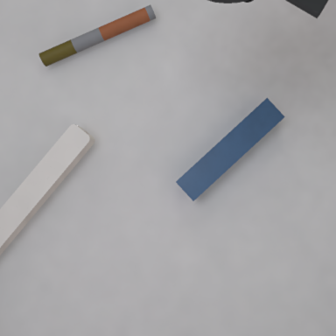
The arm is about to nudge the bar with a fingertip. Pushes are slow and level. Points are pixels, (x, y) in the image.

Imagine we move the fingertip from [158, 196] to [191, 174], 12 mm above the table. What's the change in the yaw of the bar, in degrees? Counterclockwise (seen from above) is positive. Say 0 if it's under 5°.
0
